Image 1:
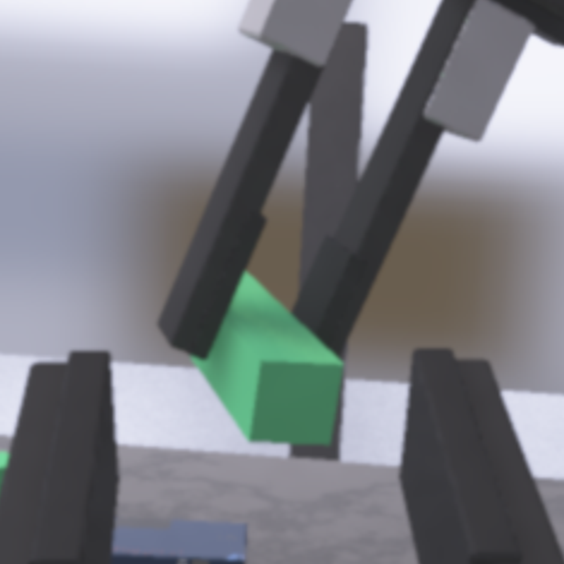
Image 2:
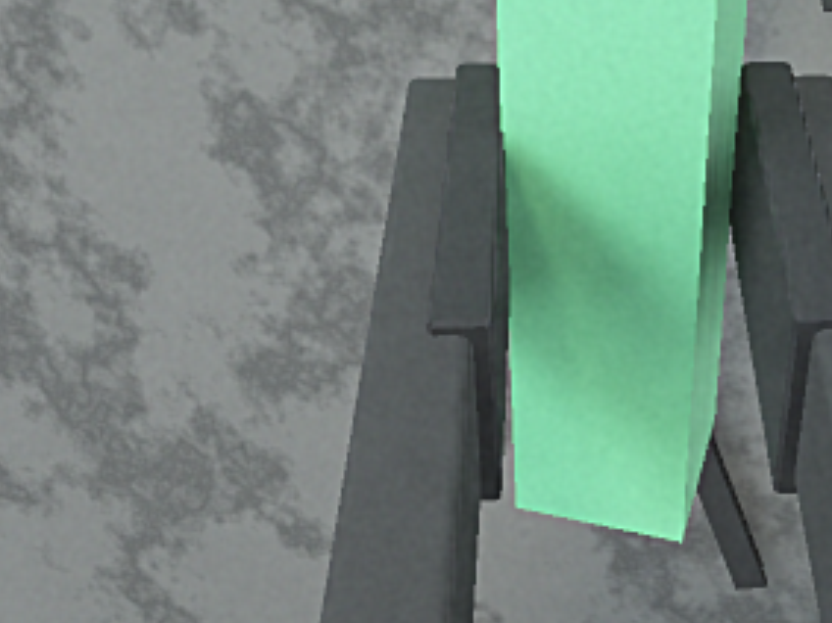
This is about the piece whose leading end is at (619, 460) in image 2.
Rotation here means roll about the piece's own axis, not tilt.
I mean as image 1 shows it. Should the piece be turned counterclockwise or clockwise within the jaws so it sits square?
clockwise
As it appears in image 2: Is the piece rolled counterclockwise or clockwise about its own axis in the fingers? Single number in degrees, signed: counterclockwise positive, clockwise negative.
-16
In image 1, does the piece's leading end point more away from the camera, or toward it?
toward
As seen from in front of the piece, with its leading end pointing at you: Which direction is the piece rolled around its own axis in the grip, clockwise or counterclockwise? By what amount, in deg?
counterclockwise, 16 deg
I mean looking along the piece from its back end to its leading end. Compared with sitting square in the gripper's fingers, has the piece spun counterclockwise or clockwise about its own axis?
clockwise
